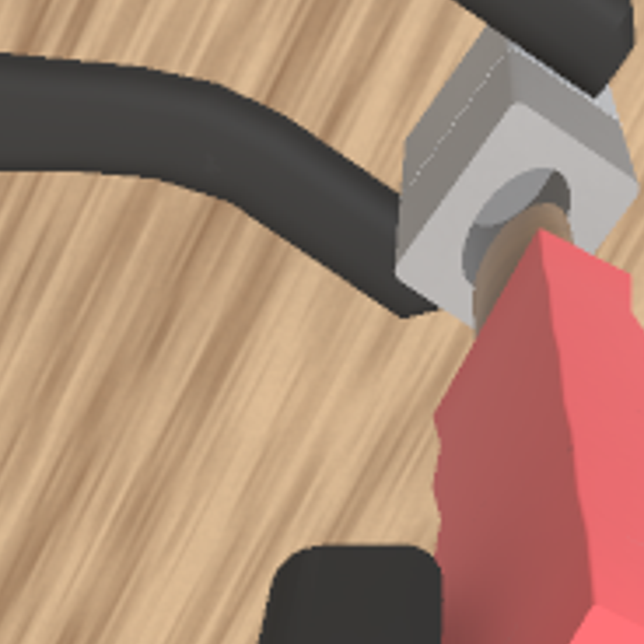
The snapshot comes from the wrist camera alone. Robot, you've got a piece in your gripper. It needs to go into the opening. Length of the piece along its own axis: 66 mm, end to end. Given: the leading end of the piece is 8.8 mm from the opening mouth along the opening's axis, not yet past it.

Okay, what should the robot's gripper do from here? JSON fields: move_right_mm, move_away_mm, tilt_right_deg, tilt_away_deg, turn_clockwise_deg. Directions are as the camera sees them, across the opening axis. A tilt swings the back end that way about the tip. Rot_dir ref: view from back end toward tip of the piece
{"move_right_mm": -0.1, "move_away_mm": 0.2, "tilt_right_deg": 0, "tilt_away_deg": 1, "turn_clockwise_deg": 7}

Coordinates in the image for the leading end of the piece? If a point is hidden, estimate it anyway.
(521, 266)

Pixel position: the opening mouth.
(516, 230)

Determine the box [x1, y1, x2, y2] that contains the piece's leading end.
[475, 205, 568, 326]

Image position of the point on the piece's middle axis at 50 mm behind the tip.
(560, 590)

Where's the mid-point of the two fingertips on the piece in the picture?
(550, 587)

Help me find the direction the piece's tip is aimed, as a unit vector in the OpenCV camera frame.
[0.01, -0.32, 0.95]

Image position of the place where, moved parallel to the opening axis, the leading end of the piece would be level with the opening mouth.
(517, 228)

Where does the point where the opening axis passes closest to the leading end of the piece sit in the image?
(519, 268)
